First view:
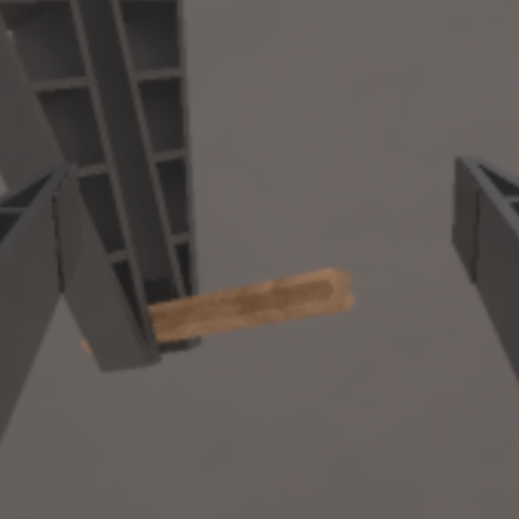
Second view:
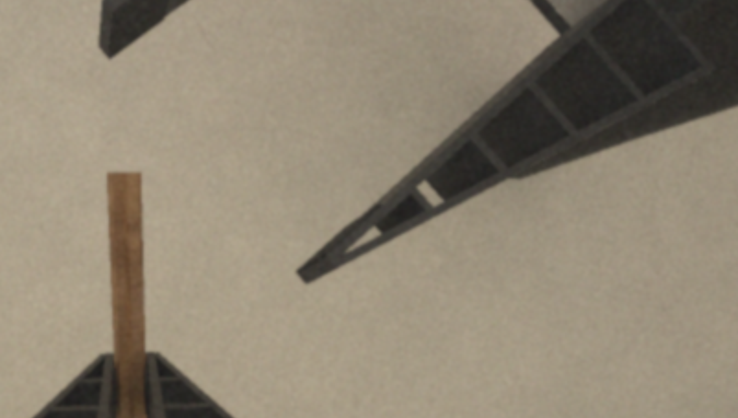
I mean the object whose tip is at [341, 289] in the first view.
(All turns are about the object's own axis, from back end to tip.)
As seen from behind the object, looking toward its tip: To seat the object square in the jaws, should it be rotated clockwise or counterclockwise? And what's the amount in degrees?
counterclockwise, 30 degrees
